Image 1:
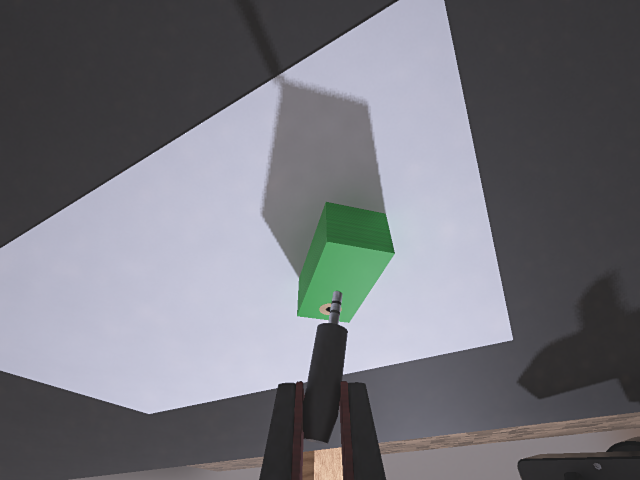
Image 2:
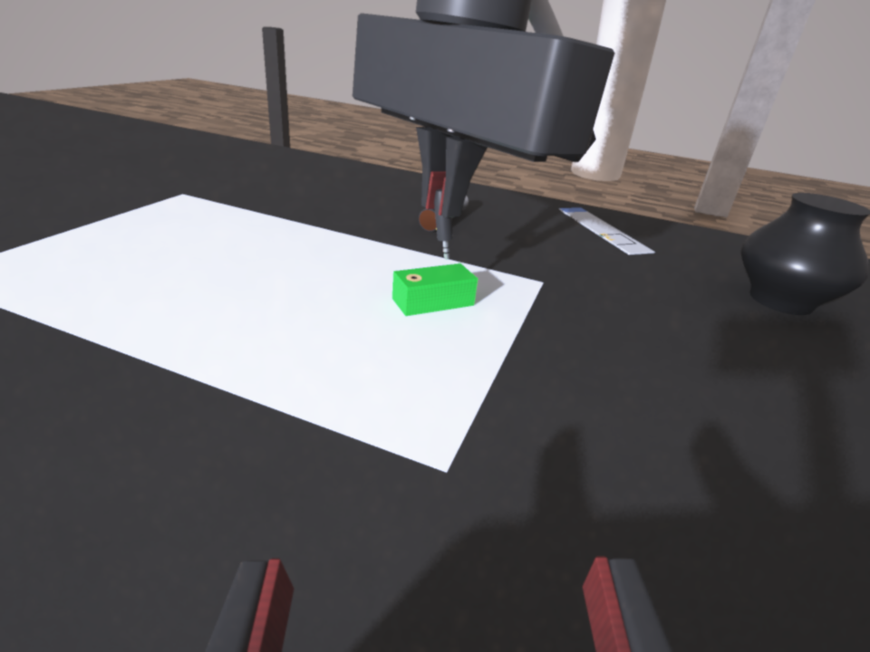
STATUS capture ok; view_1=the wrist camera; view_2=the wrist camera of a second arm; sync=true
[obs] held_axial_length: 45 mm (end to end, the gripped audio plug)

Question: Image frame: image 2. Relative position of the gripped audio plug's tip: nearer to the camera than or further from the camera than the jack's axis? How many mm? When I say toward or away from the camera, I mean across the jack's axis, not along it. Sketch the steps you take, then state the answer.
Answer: Image 2: leading end at [447, 258], jack at [414, 277]
Image 1: leading end at [338, 292], jack at [330, 309]
Let g be the gap along the axis, d the offset away from image 2's camera, and s the offset to the right in image 2
s ≈ 20.5 mm
In image 2 it looks 14.2 mm out along the axis: 0.9 g + 0.44 d - 0.02 s = 14.2
In image 1 it looks -5.8 mm out along the axis: 0.86 g - 0.35 d - 0.37 s = -5.8
Solving: g = 8.5 mm, d = 15.8 mm
So: 15.8 mm further
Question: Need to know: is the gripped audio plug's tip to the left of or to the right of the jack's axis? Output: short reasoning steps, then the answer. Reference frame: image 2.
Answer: Leading end at [447, 258], jack at [414, 277]
Gap along the axis ≈ 8.5 mm
Pushed straight in, it lands at [445, 270]
Its miss has a component of 31.0 px to the right
Scale that way ≈ 1.51 px/mm
Offset = 31.0 / 1.51 = 20.5 mm
So: right
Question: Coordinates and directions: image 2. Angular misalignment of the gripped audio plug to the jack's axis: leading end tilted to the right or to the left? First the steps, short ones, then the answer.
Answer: Leading end at [447, 258]
30 mm back along its center line: [443, 214]
If it were straight, that would be at [451, 215]
The difference has a component of 8.6 px to the left
At about 1.57 px/mm, that's 8.6 / 1.57 = 5.5 mm
Its tail end leans asin(5.5 / 30) = 11° that way, so its leading end points to the right
So: right
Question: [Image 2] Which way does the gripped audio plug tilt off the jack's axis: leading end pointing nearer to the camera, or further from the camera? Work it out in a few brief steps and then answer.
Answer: If it were straight, the gripped audio plug would be seen about 66° from end-on
It's seen about 70° from end-on
Its tail end leans 70 - 66 = 4° further from the camera, so its leading end points nearer to the camera
So: nearer
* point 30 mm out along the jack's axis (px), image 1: [332, 380]
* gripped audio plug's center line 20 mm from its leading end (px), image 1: [329, 347]
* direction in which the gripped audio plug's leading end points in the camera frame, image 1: [0.17, -0.77, 0.61]
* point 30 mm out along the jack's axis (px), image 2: [417, 234]
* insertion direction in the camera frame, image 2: [-0.09, 0.85, 0.52]
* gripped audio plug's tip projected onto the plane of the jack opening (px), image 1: [337, 273]
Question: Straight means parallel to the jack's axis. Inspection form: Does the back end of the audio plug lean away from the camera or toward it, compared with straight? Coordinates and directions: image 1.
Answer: The back end leans 5° away from the camera.
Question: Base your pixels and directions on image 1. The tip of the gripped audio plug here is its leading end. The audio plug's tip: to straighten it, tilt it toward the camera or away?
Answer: Away, by 5°.
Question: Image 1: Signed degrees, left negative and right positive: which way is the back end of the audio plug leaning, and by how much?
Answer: -10°
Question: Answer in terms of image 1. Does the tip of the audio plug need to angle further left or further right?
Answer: Further left
